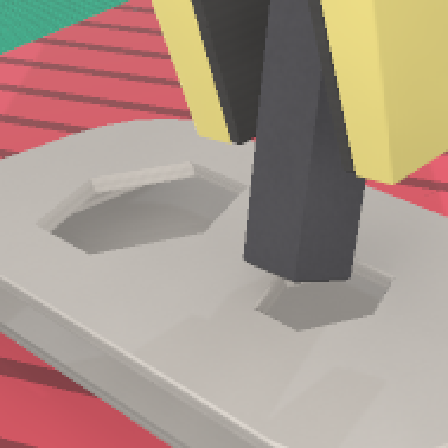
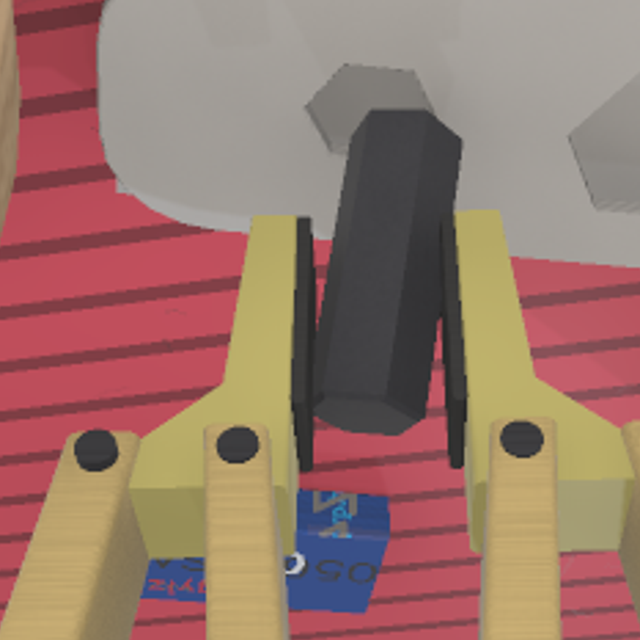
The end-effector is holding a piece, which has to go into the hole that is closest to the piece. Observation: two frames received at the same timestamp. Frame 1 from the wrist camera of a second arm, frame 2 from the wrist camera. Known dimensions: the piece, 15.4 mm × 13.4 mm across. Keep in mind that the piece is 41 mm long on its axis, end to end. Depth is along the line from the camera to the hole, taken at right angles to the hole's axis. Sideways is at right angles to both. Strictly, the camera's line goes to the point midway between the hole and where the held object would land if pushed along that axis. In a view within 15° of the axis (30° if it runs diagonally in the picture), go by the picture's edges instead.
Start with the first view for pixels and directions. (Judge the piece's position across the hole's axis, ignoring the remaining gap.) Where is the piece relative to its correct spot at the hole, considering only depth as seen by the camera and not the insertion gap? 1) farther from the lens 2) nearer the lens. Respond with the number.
1
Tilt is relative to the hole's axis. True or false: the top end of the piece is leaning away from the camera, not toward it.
True
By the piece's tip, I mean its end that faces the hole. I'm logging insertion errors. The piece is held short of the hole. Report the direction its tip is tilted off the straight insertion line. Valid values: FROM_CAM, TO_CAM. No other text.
TO_CAM
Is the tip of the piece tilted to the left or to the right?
The tip is tilted to the left.
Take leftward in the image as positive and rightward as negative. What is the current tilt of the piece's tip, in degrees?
19°
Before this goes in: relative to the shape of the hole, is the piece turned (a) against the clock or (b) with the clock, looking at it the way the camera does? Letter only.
a
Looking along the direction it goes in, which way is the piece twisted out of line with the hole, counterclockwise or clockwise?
It's twisted 17° counterclockwise out of line.
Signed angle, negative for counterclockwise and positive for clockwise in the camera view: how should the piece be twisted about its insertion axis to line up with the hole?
17°
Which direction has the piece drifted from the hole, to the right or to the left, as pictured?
It has drifted to the left.
